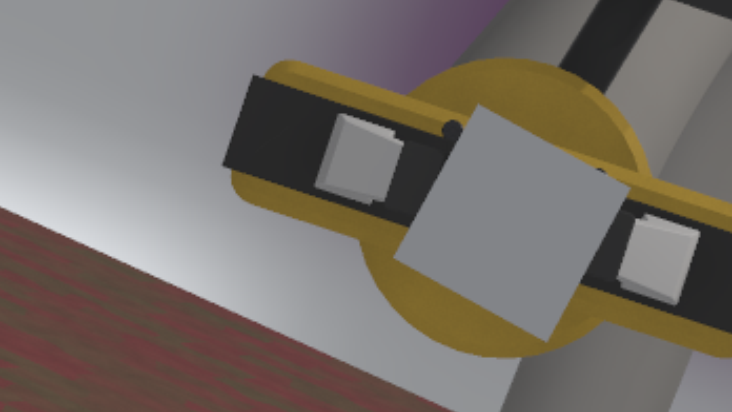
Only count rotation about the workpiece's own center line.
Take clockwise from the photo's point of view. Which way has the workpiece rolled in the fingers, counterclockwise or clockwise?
clockwise
